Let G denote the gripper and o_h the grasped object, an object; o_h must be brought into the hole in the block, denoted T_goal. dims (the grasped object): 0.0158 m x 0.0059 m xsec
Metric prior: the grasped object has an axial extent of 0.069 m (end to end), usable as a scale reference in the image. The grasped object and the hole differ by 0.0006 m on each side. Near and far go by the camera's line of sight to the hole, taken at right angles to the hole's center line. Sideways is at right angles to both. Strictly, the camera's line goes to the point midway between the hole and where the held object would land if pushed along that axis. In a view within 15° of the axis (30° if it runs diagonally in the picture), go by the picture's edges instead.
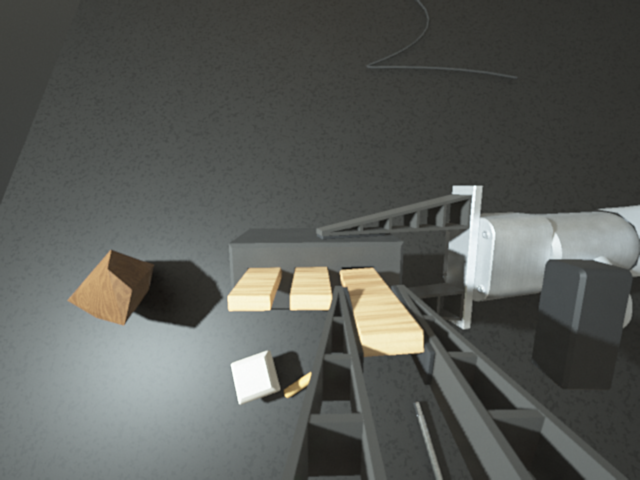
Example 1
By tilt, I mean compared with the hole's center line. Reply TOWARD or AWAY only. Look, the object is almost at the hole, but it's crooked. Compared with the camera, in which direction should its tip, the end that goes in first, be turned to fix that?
TOWARD
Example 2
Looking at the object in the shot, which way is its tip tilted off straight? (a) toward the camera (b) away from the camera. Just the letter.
b
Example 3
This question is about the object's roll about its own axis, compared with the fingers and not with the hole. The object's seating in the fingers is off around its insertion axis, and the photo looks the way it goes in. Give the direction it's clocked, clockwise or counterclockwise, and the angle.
counterclockwise, 4.3°
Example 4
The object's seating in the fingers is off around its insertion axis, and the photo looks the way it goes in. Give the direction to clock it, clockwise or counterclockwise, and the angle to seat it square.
clockwise, 4.3°
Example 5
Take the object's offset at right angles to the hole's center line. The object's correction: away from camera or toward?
Away from the camera.
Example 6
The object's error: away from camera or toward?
Toward the camera.
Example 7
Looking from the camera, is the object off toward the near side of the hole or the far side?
Near side
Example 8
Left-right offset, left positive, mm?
0.8 mm
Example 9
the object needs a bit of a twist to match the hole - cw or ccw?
cw
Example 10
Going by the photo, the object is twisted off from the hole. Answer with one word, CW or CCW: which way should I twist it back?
CW
